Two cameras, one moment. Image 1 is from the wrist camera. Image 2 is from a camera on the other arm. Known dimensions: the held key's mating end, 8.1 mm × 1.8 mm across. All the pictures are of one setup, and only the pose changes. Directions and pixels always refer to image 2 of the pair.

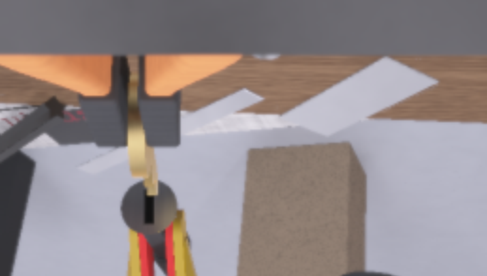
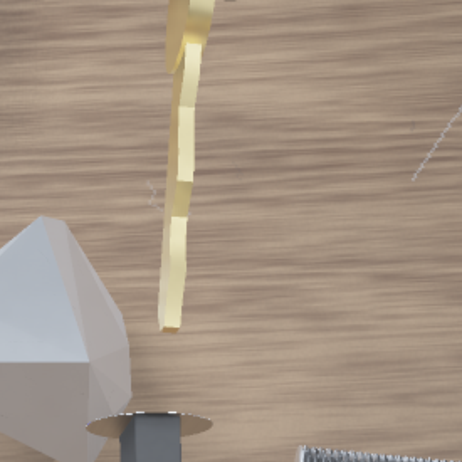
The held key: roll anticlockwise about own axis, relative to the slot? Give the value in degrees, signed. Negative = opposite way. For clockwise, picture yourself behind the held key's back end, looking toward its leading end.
0.0
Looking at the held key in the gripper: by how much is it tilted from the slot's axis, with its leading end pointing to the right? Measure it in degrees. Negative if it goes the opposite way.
-5.1
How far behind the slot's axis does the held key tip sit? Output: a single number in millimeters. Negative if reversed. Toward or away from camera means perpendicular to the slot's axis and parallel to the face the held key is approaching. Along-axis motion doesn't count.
1.3
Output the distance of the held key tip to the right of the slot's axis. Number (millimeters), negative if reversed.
2.7
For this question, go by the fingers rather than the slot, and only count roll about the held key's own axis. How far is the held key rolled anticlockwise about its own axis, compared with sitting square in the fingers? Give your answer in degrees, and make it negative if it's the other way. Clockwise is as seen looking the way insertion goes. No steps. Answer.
0.0
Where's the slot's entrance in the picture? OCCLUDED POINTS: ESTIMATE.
(148, 426)
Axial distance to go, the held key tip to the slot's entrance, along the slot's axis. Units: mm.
11.5 mm

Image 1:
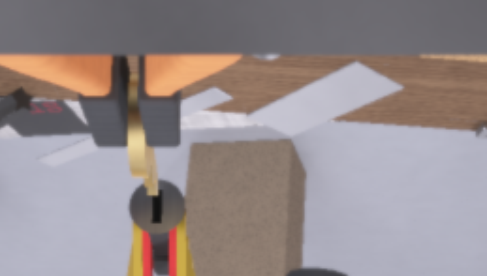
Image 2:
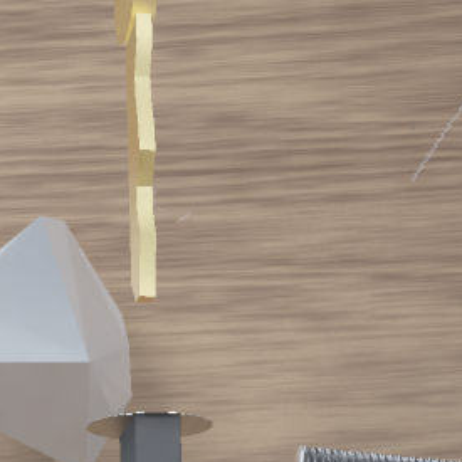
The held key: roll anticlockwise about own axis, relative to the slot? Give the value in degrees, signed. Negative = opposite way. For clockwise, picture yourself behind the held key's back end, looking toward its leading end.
0.0
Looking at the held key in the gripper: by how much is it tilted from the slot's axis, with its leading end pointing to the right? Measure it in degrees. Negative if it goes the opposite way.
0.0
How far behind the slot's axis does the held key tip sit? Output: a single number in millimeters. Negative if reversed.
0.0
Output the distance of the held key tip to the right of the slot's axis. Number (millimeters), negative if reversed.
0.0
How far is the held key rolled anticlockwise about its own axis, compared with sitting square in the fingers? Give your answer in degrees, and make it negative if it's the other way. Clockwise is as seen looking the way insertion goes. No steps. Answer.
0.0
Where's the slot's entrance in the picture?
(148, 426)
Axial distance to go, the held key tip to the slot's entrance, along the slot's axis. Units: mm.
14.8 mm

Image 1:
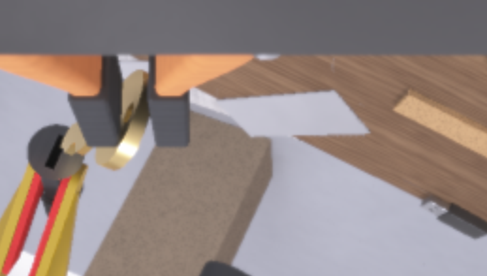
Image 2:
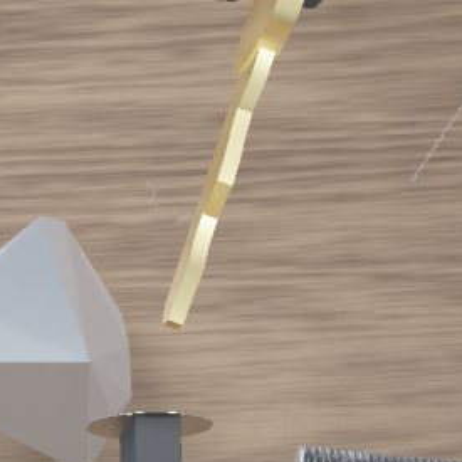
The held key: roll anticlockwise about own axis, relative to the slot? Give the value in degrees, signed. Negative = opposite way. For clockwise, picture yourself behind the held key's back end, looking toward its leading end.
4.4
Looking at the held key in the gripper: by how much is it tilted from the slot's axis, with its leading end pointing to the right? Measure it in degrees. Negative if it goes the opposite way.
-18.7
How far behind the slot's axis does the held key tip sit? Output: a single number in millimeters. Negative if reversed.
0.5
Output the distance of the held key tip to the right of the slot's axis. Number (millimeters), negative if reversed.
3.0
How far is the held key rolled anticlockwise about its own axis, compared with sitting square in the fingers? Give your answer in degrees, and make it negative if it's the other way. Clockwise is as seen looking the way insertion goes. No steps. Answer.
-18.8
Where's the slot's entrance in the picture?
(148, 426)
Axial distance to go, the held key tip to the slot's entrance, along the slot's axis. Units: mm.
11.8 mm

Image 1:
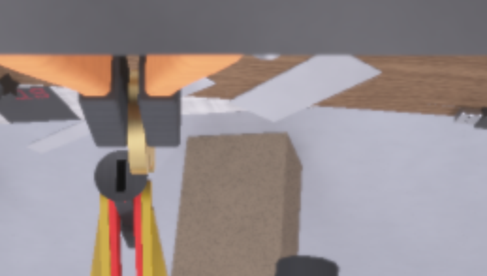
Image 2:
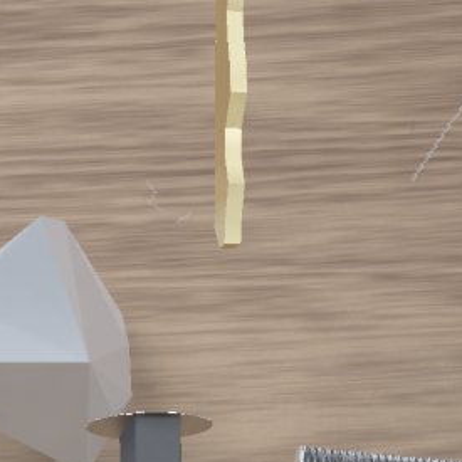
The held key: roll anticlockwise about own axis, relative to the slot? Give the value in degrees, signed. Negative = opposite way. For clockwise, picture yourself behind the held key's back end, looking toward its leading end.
0.0
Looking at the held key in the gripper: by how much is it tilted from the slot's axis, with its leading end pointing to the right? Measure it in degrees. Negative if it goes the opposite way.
-2.2
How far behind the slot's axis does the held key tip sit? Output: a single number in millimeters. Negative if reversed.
-1.4
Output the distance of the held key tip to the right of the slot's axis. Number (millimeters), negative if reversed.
9.6
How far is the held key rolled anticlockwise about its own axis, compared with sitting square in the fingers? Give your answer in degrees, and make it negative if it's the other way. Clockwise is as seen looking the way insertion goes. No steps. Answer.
-0.1
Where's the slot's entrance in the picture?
(148, 426)
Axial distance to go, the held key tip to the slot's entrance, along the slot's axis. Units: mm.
20.2 mm

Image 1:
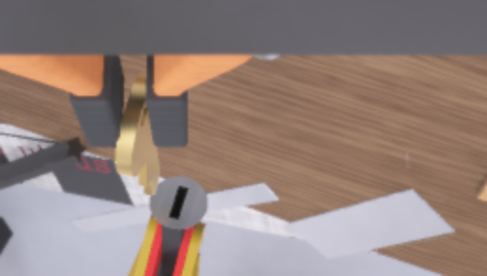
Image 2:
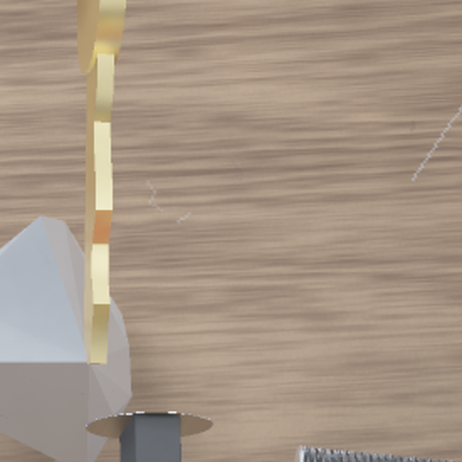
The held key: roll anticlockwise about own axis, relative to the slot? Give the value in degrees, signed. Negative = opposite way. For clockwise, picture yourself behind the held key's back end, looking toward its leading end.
1.3
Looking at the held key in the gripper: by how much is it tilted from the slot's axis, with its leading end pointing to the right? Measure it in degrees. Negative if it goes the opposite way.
-1.9
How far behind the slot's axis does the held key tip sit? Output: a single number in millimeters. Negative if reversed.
-2.7
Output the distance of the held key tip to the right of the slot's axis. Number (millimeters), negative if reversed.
-5.6
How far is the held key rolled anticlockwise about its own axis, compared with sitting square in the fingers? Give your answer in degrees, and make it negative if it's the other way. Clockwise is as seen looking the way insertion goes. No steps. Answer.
-14.5
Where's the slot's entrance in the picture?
(148, 426)
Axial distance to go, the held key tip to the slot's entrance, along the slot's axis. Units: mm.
6.7 mm
